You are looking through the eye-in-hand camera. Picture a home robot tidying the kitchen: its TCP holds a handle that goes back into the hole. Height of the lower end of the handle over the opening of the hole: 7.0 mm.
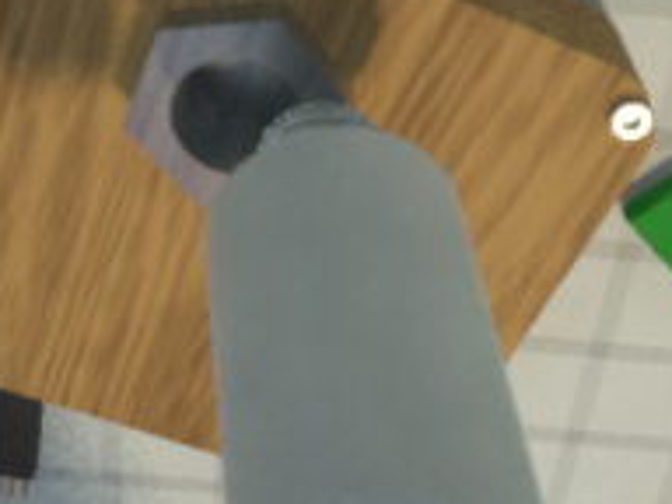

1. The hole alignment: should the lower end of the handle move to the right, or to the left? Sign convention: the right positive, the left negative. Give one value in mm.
-11.0
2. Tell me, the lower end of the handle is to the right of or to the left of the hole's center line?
Right
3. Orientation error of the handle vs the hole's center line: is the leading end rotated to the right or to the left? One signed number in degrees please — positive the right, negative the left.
-10
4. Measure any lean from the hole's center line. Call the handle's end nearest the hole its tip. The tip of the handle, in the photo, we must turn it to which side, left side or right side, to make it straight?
right
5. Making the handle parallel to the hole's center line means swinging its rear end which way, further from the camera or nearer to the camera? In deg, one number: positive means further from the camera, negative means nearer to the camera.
-1
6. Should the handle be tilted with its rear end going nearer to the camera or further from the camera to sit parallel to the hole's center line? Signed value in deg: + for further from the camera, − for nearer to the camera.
-1
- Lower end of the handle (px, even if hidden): (320, 154)
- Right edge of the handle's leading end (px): (377, 160)
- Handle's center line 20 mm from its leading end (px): (339, 259)
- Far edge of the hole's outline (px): (227, 174)
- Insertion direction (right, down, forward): [0.00, -0.52, 0.86]
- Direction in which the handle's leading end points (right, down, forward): [-0.16, -0.56, 0.81]
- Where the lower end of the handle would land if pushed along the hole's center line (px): (323, 126)
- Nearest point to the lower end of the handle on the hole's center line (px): (228, 146)
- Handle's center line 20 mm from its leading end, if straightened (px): (308, 251)
